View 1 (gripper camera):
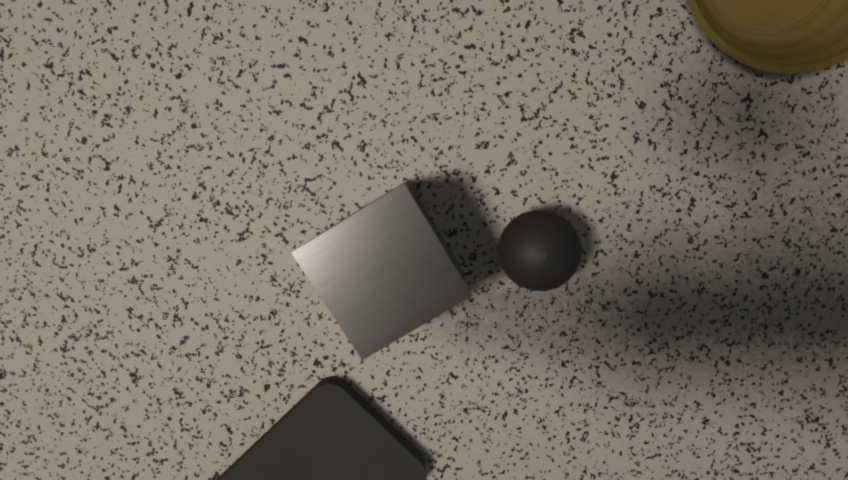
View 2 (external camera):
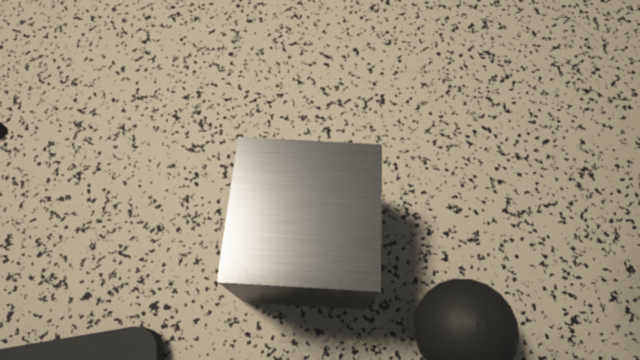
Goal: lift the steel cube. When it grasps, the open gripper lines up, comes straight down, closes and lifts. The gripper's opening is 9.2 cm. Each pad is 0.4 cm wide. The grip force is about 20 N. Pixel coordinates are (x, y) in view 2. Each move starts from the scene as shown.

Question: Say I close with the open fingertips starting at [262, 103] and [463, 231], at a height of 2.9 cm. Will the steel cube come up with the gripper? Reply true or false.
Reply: false

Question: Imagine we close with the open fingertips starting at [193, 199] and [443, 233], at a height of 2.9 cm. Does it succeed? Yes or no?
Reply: Yes

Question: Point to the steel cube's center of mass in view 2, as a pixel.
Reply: [306, 229]
